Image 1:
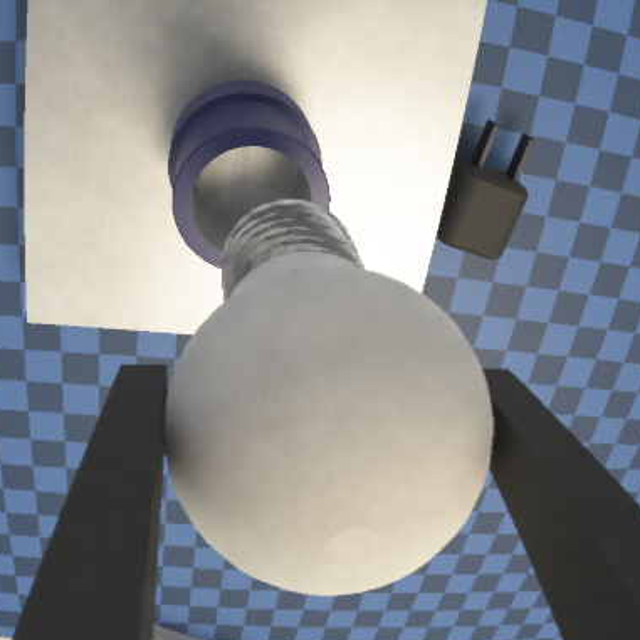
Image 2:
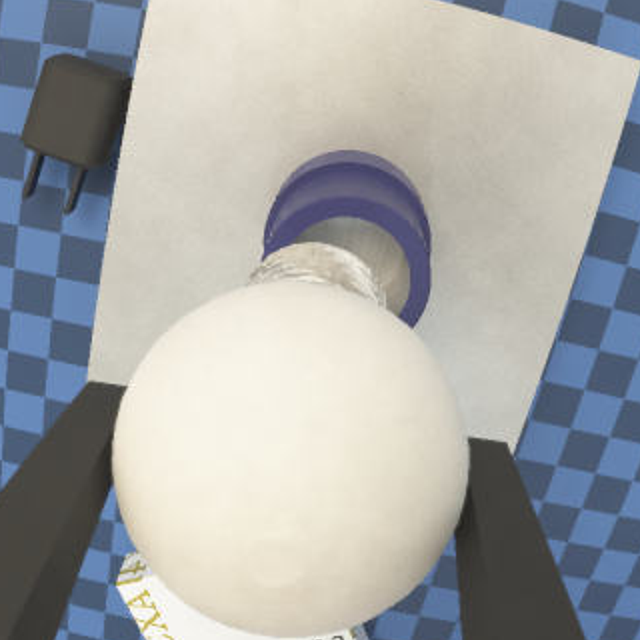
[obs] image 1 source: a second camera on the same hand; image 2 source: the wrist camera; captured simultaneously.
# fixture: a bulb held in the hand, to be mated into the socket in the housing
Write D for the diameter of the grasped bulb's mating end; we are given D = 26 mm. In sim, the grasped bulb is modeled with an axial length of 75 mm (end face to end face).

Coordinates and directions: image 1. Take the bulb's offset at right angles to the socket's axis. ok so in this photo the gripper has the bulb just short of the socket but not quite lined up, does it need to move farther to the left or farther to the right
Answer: farther to the left

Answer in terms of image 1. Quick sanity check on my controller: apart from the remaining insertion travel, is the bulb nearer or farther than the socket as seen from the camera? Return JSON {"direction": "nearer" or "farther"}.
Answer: {"direction": "farther"}

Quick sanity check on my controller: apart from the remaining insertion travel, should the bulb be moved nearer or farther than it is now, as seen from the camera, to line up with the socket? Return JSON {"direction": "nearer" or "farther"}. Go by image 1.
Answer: {"direction": "nearer"}

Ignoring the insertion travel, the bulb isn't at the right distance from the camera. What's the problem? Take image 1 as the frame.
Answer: It's too far from the camera.
